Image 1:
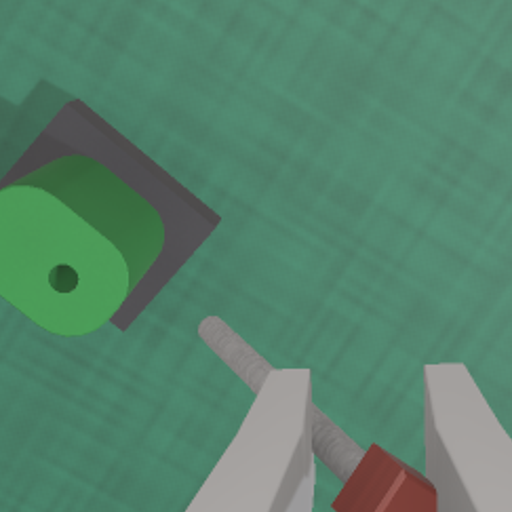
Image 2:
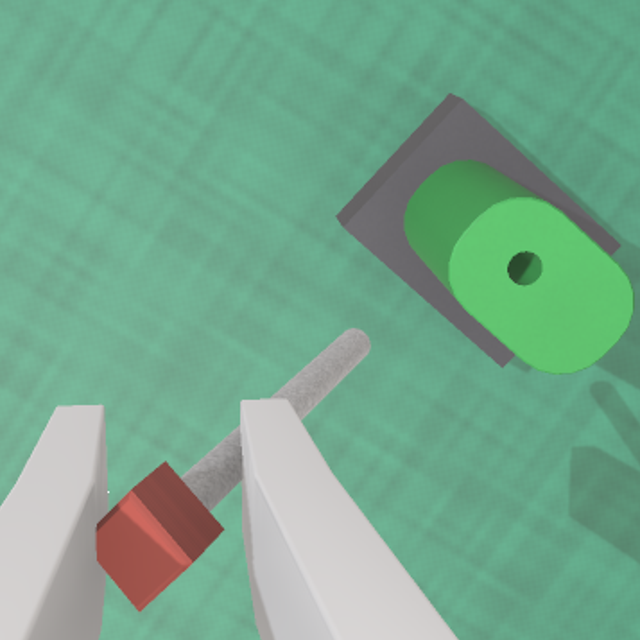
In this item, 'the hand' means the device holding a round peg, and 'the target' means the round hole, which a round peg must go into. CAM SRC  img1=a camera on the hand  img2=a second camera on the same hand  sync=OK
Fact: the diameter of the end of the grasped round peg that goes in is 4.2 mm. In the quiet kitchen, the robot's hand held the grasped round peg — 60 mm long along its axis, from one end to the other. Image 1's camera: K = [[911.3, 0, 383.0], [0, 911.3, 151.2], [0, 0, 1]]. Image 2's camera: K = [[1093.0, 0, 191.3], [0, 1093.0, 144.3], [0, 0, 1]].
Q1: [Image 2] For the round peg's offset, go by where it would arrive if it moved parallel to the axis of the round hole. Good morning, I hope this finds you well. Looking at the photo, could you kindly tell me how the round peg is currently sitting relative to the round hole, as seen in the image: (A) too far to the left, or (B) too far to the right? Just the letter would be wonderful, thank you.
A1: A

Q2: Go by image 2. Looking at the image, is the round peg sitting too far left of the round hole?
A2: Yes

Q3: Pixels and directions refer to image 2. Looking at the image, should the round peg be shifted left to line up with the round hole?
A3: No

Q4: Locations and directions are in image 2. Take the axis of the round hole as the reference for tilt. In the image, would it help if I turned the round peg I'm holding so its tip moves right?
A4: No

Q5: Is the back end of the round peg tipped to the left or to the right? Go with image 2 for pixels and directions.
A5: left

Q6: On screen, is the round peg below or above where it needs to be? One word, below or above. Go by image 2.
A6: below

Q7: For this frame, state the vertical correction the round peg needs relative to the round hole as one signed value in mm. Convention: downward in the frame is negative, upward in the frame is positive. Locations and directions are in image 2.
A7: +1.2 mm

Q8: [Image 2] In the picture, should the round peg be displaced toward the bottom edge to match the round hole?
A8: No
